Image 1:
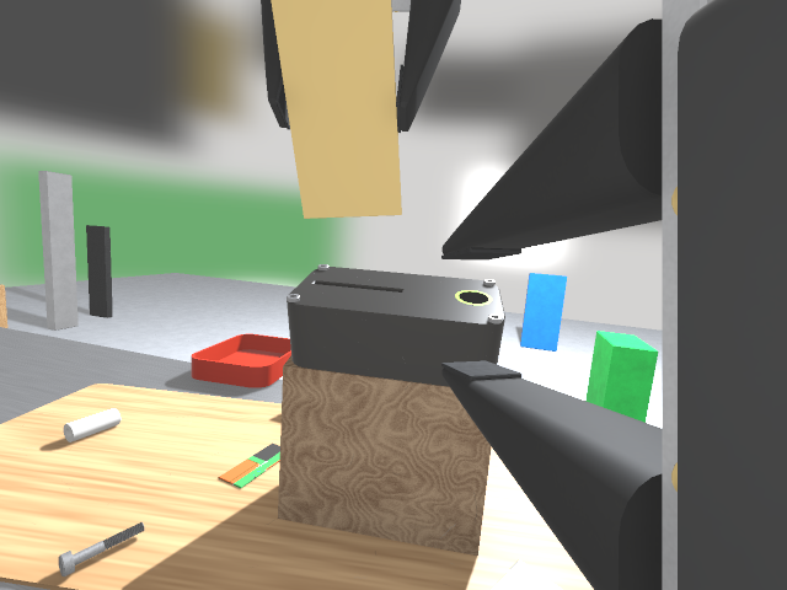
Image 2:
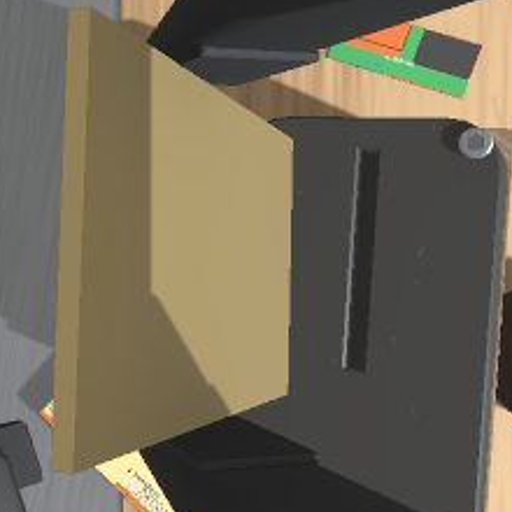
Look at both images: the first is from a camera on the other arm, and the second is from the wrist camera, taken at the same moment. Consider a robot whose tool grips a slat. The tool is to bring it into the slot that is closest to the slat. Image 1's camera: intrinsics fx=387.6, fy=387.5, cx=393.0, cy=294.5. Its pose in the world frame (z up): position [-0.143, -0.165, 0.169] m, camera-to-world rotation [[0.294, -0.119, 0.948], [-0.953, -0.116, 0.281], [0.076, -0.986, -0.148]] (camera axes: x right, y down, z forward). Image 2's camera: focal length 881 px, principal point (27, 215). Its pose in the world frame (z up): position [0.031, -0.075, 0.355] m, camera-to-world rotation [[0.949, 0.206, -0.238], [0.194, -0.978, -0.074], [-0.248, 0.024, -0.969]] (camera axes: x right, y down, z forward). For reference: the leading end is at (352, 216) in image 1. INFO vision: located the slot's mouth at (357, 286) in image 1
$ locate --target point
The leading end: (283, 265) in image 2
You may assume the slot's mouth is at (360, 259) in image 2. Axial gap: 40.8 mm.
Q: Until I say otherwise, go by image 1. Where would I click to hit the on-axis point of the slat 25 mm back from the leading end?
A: (347, 163)
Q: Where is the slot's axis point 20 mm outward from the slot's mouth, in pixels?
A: (357, 252)
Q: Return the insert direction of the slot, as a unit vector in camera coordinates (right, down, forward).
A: [-0.03, 0.91, 0.41]
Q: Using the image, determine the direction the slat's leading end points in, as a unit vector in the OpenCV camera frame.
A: [0.06, 0.91, 0.40]
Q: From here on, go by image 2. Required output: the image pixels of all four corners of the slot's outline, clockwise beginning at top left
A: (359, 149), (377, 150), (362, 369), (344, 367)
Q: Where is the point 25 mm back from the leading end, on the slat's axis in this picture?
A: (246, 260)
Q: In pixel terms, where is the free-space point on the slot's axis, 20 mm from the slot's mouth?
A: (344, 264)
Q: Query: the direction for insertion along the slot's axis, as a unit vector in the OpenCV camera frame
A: [0.50, -0.01, 0.86]
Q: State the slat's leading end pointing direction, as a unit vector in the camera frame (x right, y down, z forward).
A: [0.50, 0.08, 0.86]
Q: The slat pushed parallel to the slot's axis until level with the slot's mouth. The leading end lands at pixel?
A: (327, 255)
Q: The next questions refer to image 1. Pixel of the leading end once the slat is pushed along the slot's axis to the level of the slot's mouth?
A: (353, 291)
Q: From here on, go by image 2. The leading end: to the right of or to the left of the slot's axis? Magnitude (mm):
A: 7 mm left
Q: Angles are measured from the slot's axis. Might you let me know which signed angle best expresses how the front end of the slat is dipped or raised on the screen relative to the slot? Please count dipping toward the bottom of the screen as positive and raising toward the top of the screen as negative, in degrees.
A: +5°
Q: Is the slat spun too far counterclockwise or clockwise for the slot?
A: Counterclockwise
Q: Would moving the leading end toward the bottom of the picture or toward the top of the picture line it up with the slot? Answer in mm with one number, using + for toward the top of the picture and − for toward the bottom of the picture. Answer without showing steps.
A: -1
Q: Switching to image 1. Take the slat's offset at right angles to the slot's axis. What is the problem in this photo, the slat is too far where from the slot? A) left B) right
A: A
